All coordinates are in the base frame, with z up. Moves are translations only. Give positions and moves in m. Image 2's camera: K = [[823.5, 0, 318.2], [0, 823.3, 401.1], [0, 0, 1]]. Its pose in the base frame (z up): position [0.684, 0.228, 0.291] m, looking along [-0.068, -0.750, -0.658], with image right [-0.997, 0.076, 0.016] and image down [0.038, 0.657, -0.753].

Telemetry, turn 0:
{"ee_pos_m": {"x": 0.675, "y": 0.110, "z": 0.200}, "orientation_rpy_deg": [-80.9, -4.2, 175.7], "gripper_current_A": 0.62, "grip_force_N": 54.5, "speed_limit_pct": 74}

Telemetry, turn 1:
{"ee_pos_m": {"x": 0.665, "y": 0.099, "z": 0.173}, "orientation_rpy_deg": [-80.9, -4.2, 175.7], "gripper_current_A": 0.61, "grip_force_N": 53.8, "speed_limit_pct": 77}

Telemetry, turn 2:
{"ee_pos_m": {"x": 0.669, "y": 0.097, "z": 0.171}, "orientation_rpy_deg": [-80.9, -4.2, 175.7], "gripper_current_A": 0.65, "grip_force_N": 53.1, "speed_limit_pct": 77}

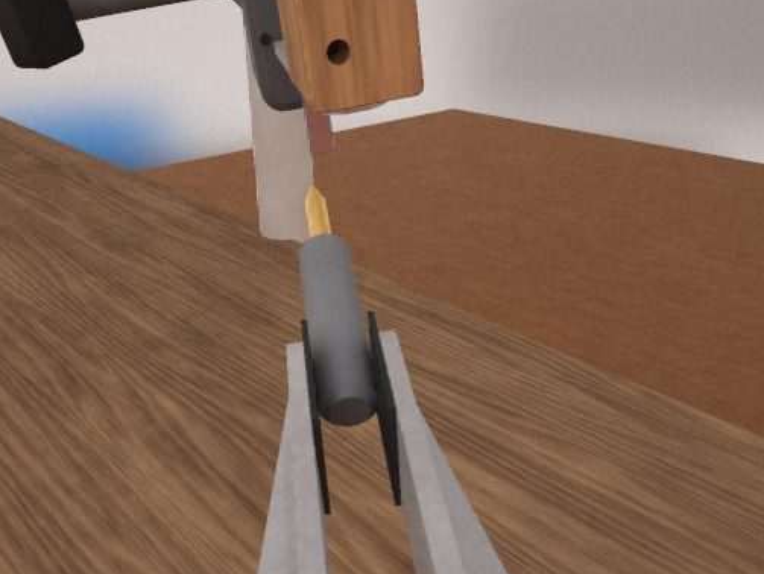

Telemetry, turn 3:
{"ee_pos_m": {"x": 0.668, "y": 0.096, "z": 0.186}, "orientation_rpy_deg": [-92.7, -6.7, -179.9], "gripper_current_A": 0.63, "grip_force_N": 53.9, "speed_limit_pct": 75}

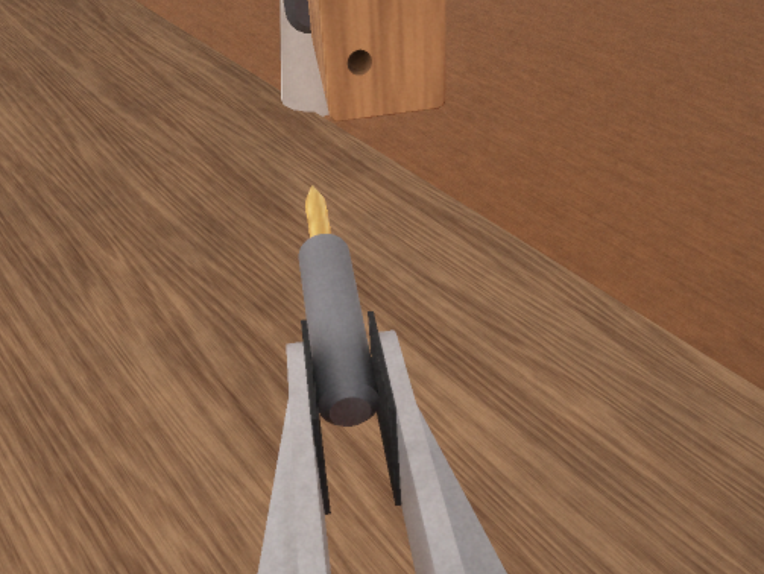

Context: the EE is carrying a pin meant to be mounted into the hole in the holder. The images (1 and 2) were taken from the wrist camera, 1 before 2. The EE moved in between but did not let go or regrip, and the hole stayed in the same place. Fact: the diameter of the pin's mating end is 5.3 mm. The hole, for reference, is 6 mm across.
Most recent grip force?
53.9 N

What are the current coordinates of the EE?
{"x": 0.668, "y": 0.096, "z": 0.186}

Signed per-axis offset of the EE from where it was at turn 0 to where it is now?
{"x": -0.007, "y": -0.014, "z": -0.014}
